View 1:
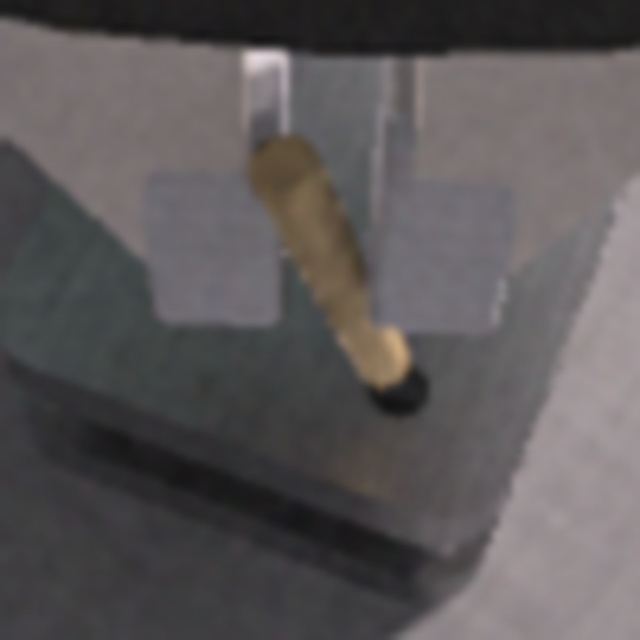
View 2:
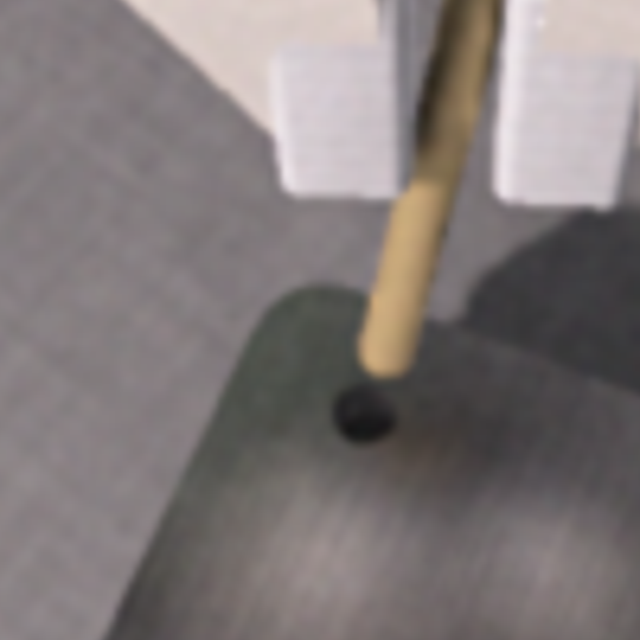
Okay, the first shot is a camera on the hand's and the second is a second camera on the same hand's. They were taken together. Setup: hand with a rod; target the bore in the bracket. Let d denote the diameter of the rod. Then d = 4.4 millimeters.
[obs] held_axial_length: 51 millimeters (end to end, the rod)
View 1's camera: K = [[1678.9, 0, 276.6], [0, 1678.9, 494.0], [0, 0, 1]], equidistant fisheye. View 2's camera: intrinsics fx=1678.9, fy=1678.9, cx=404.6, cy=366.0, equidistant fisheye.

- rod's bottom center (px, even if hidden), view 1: (382, 362)
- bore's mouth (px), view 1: (398, 389)
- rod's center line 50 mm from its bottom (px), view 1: (284, 170)
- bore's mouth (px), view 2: (364, 414)
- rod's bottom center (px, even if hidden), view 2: (385, 358)
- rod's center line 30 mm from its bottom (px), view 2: (450, 102)
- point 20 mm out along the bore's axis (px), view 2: (354, 320)
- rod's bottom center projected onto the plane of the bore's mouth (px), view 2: (388, 396)
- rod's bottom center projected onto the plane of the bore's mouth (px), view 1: (376, 405)
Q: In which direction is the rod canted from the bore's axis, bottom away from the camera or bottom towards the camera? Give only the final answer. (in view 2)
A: towards
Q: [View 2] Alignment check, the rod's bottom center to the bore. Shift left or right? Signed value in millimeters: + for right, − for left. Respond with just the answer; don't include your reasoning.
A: -2
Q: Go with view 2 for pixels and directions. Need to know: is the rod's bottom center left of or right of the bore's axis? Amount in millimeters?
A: right, 2 mm
